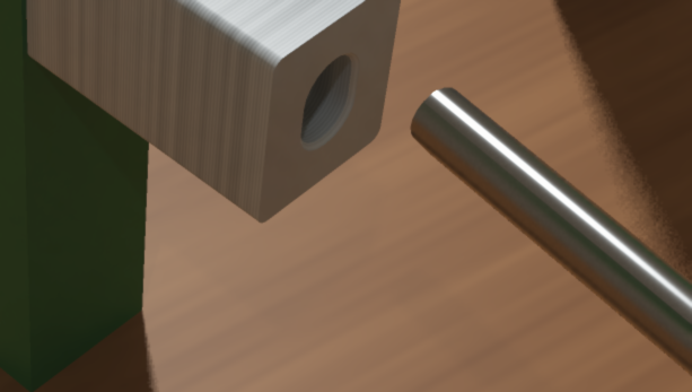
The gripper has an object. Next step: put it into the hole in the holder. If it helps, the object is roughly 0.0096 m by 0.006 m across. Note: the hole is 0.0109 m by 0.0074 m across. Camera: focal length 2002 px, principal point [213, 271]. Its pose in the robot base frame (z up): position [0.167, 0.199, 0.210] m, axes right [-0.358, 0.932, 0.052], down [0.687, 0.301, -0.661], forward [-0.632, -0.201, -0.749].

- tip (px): [441, 121]
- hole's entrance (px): [330, 102]
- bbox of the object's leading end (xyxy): [410, 87, 472, 154]
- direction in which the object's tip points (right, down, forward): [-0.59, -0.58, 0.56]
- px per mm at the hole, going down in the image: 9.9
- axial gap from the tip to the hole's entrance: 13.6 mm
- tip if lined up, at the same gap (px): [434, 172]
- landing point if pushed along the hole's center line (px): [334, 51]
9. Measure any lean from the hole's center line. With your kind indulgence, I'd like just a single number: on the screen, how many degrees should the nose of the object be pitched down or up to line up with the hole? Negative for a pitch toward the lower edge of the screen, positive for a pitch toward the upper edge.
-5°
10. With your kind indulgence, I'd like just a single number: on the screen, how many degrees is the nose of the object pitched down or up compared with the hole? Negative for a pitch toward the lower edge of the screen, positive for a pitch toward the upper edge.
+5°
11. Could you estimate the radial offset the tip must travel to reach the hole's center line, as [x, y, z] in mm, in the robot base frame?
[-0.3, 0.1, -7.2]
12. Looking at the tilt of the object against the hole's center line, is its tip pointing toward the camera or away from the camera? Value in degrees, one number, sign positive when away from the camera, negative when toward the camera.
+9
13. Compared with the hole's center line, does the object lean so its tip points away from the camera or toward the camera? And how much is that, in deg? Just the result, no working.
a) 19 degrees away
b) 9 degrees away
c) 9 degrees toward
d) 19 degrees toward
b
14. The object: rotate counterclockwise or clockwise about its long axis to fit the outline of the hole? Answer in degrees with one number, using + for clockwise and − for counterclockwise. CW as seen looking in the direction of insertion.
+36
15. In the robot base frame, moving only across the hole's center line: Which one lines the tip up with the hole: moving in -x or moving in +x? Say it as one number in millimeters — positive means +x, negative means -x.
-0.3
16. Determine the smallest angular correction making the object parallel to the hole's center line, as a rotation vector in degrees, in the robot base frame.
[-3, 1, 10]
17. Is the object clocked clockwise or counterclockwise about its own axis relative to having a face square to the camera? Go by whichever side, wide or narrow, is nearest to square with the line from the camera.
clockwise
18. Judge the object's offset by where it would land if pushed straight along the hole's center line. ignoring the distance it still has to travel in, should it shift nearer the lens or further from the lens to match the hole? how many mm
further from the lens, 5.7 mm
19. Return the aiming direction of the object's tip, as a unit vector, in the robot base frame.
[-0.54, -0.84, -0.06]
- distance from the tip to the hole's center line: 7.2 mm
